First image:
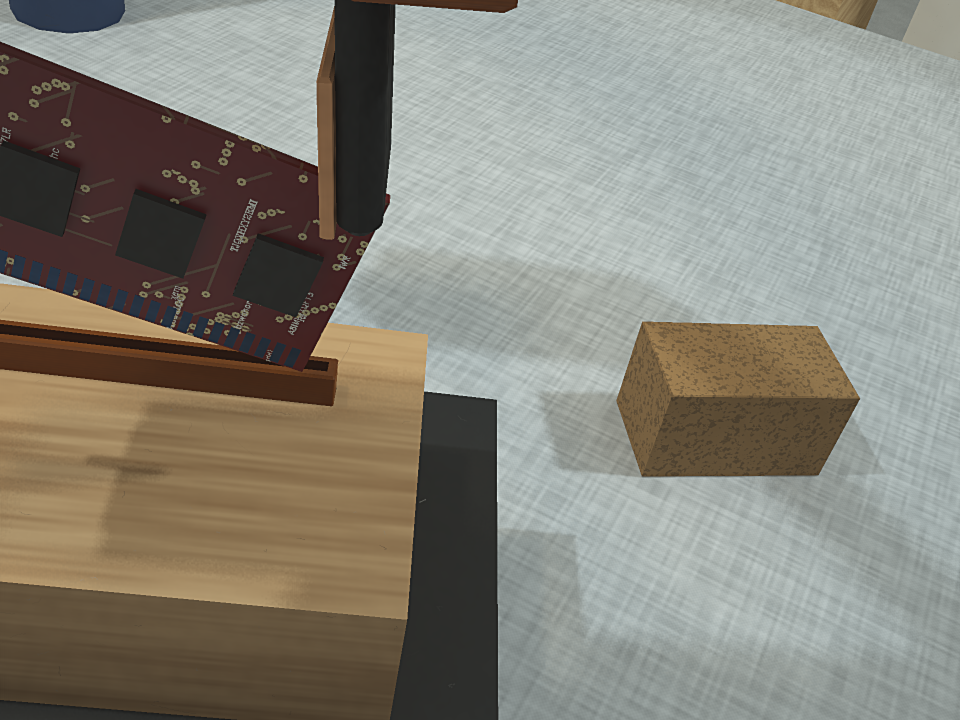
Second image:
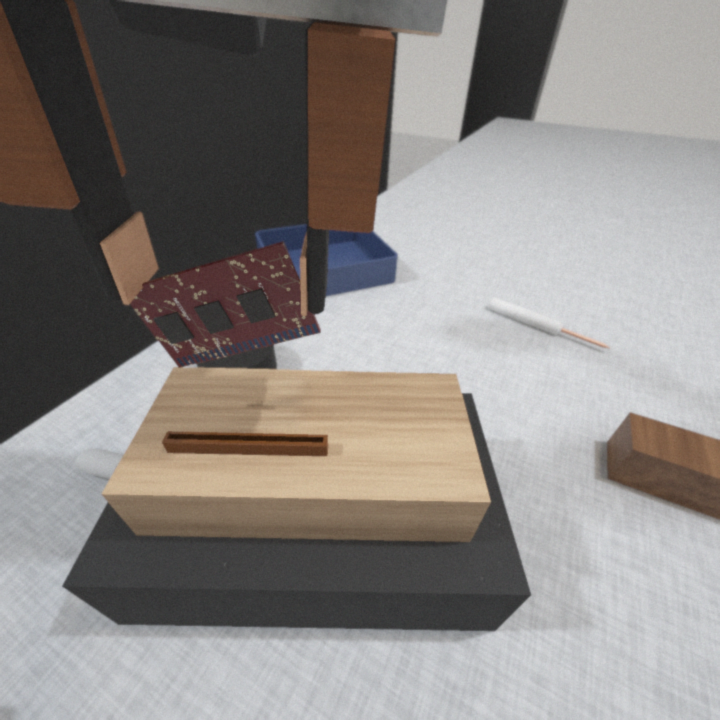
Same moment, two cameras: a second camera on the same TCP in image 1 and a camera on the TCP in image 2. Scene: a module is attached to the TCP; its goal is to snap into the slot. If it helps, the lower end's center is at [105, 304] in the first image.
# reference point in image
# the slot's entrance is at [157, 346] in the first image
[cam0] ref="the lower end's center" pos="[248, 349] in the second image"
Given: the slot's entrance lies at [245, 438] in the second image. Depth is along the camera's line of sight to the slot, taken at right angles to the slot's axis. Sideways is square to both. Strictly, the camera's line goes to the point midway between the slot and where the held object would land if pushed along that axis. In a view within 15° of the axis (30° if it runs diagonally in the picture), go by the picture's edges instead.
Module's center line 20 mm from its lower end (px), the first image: [142, 183]
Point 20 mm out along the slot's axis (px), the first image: [149, 238]
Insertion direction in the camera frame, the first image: [-0.15, 0.74, 0.65]
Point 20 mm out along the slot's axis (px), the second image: [233, 397]
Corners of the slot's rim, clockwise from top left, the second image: [169, 433], [323, 437], [322, 442], [166, 439]
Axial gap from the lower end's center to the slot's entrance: 22.9 mm
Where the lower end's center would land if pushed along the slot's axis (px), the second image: [259, 397]
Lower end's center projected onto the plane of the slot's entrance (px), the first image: [120, 433]
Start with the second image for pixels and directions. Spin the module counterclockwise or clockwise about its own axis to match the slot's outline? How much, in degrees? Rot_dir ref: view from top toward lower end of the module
1 deg clockwise
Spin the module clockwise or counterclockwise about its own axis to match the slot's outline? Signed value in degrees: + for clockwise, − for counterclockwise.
1
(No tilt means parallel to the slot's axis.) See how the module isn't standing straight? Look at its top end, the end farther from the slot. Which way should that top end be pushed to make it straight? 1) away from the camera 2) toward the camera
2
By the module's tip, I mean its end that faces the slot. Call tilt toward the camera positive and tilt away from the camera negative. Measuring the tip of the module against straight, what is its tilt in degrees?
+10°
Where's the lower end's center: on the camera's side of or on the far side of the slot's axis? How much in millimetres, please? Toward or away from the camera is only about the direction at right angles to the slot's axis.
16.7 mm to the far side
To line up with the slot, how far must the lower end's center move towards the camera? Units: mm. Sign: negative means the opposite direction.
16.7
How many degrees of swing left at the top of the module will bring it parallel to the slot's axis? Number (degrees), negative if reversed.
-15
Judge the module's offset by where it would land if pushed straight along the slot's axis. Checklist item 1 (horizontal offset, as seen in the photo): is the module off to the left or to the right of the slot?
Right
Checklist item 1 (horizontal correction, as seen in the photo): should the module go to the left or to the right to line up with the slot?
Left
